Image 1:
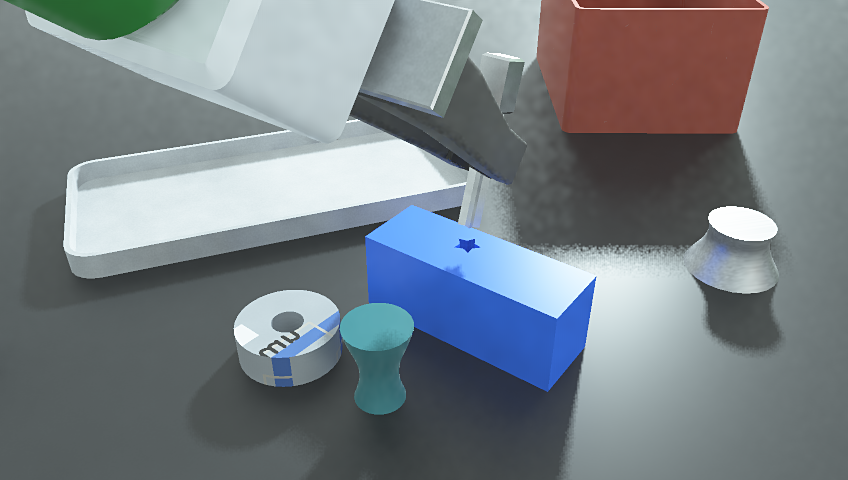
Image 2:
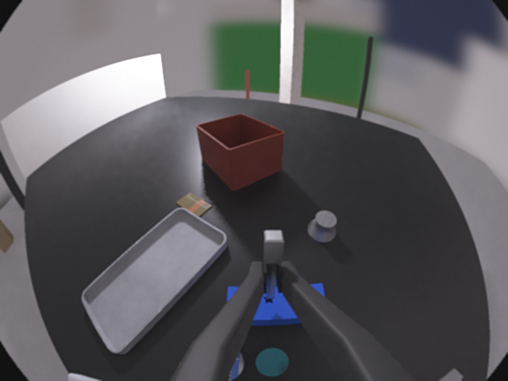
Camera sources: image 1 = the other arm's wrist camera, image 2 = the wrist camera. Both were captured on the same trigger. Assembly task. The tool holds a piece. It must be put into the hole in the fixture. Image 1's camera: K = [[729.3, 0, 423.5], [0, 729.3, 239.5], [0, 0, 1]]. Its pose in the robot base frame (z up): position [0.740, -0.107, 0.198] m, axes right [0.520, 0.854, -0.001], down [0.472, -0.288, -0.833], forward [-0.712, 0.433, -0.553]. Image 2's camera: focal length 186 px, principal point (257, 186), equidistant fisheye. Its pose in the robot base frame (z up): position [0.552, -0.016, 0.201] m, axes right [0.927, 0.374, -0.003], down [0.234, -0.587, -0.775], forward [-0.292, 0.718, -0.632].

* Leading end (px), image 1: (468, 224)
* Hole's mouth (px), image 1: (467, 245)
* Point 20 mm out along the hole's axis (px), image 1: (469, 201)
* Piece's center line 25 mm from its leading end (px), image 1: (481, 163)
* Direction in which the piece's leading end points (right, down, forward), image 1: [-0.18, 0.93, 0.33]
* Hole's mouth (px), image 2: (269, 298)
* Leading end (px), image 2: (269, 295)
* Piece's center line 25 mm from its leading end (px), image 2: (271, 277)
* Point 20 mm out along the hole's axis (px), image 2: (270, 292)
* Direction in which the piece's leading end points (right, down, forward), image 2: [0.00, 0.93, 0.38]
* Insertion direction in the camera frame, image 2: [0.00, 0.77, 0.63]
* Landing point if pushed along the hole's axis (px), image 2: (269, 298)
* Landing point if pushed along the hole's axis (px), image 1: (467, 245)
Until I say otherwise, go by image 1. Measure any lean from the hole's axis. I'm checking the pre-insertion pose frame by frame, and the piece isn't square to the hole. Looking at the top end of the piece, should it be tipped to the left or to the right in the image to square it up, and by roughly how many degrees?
To the left, about 9°
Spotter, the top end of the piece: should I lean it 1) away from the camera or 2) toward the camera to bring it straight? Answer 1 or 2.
2
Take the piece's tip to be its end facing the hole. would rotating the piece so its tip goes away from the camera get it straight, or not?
yes
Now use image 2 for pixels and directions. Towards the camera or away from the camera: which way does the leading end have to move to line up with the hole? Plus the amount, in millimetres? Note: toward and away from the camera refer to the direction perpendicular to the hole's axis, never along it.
0.0 mm
